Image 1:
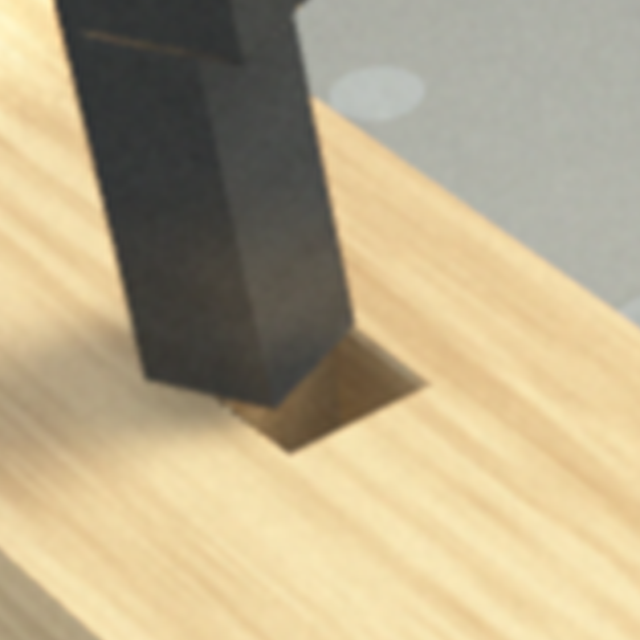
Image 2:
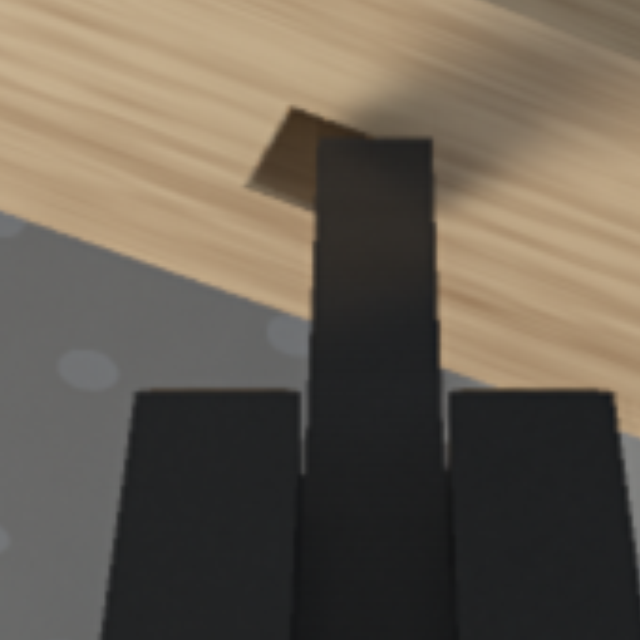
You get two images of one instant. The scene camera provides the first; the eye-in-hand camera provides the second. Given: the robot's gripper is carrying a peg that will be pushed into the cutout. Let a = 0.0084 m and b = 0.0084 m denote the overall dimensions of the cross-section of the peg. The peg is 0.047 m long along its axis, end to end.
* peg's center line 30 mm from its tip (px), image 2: (374, 560)
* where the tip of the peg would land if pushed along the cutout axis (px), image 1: (251, 359)
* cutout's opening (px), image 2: (324, 167)
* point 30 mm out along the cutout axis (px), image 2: (272, 545)

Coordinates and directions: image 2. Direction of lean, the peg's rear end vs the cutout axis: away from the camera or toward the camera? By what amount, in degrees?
toward, 1°
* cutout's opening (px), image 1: (309, 380)
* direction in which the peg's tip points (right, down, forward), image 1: [0.13, 0.74, 0.65]
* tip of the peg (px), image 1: (250, 352)
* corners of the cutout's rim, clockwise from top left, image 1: (196, 377), (328, 312), (422, 384), (288, 451)
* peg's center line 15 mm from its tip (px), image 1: (198, 114)
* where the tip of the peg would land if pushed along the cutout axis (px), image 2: (375, 174)
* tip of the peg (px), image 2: (375, 179)

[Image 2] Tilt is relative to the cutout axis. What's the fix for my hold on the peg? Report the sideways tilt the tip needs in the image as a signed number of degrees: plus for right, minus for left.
4°

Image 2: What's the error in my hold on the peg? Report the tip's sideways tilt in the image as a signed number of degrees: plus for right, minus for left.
-4°

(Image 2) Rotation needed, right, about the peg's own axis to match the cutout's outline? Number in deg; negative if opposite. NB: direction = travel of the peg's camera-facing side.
23

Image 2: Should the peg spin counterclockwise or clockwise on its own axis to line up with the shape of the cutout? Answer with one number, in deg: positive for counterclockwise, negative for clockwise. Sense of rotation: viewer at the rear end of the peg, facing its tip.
-23

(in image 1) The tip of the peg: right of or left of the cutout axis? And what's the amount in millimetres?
left, 2.9 mm

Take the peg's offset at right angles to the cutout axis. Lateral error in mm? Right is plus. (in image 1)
-2.9 mm
